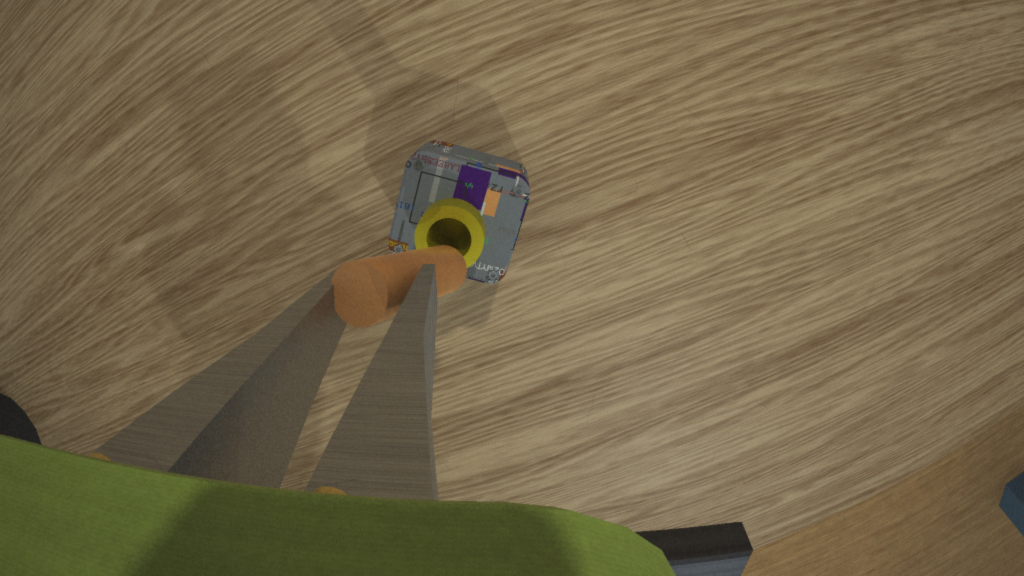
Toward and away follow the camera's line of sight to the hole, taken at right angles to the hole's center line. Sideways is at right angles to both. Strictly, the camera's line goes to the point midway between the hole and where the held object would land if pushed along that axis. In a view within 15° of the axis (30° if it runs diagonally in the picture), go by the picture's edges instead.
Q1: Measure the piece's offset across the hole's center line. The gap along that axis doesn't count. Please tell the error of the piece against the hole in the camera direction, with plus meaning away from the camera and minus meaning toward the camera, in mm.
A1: +5 mm
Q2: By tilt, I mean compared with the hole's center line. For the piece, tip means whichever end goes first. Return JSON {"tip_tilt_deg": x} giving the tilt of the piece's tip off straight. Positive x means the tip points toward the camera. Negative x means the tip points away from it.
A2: {"tip_tilt_deg": -9}
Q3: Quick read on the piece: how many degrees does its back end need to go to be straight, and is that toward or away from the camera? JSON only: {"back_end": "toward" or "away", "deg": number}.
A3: {"back_end": "away", "deg": 9}
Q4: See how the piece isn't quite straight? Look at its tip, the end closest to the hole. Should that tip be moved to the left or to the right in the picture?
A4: Left
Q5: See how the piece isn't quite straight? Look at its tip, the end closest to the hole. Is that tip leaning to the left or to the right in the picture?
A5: Right
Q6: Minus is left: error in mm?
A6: 2 mm
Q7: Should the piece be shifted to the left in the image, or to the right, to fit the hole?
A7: It should be shifted to the left.
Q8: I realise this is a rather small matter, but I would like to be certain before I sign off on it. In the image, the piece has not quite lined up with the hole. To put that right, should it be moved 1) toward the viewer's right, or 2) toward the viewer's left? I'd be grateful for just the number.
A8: 2
